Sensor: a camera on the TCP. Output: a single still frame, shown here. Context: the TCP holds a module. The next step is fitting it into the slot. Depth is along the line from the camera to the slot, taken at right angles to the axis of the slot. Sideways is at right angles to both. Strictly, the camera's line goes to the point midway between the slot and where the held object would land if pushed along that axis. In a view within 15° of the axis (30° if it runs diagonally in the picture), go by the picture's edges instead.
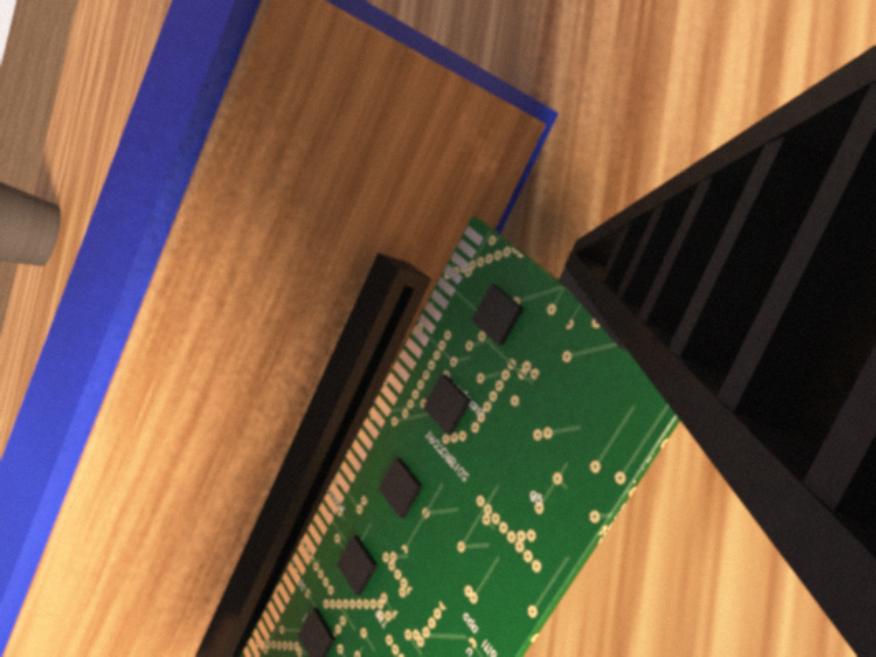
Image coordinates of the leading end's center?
[346, 459]
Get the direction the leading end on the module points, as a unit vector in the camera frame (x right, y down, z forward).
[-0.54, -0.52, 0.66]
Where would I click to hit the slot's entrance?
[306, 509]
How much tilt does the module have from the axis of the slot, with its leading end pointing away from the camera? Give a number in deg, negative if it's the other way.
-7
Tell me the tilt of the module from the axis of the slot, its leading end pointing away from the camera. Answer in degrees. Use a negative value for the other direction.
-7
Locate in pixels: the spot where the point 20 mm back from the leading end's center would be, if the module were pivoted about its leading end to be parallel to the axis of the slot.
[414, 542]
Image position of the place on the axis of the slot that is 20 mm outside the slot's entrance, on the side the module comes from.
[361, 587]
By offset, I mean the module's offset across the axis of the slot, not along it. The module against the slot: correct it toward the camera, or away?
away
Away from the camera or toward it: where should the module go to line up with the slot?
Away from it
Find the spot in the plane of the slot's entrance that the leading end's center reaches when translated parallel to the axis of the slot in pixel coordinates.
[317, 423]
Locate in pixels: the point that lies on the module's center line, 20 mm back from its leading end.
[415, 553]
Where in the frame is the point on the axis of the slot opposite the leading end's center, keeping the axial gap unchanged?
[333, 548]
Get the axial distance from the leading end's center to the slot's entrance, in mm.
10.7
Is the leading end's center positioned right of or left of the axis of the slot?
Right
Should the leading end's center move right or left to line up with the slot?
Left
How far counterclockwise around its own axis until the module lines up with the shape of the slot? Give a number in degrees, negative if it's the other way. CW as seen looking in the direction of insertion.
-2
